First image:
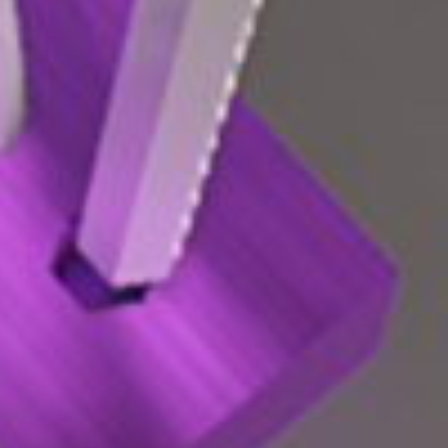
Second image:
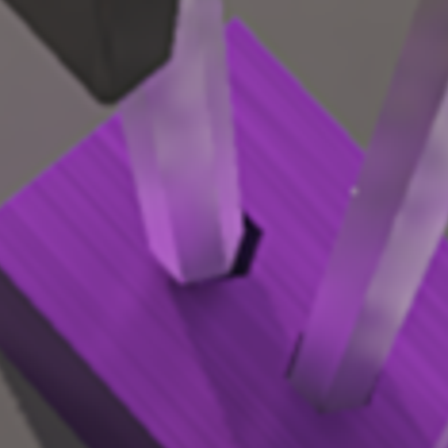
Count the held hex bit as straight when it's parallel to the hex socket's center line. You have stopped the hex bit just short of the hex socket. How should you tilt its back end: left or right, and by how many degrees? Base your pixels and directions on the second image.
Right, 6°
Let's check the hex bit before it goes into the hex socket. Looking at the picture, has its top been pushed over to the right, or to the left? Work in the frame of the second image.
Left
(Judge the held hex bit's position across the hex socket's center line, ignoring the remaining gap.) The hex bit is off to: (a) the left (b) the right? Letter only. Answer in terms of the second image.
a
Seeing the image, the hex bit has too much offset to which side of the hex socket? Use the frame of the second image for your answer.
The left
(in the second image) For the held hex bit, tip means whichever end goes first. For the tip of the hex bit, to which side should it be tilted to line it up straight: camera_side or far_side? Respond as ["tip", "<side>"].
["tip", "camera_side"]
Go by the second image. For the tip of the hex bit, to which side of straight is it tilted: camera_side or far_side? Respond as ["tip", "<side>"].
["tip", "far_side"]
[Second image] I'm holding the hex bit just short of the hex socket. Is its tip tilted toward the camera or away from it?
Away from the camera.
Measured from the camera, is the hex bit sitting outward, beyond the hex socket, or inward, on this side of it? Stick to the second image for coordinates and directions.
Inward
